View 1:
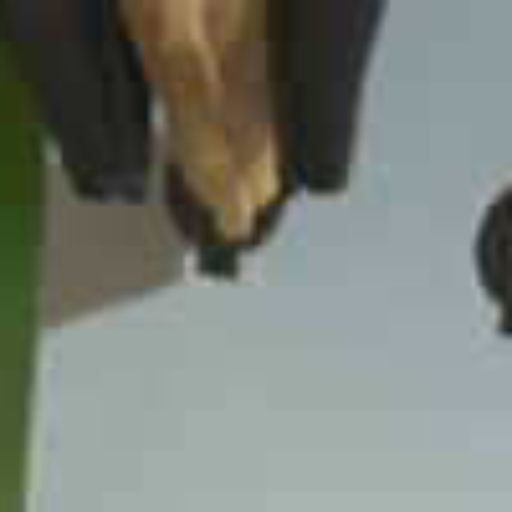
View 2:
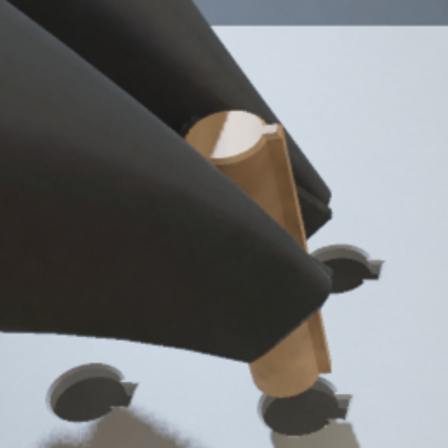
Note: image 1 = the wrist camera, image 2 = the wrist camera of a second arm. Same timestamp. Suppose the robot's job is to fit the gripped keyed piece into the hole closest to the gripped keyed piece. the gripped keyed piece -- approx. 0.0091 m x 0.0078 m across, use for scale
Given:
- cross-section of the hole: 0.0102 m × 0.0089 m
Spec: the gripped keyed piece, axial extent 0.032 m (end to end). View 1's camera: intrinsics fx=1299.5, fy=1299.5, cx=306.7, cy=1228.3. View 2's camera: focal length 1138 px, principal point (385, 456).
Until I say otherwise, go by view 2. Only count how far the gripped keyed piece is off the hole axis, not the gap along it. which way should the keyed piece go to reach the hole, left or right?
right
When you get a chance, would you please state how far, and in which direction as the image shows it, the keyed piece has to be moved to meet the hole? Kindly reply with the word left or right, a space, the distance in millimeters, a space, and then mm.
right 0.6 mm
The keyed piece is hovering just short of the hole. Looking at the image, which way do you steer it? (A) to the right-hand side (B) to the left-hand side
A
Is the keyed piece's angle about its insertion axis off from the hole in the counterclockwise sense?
Yes.
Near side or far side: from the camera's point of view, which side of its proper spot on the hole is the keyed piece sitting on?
Far side
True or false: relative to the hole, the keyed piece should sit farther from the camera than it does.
False
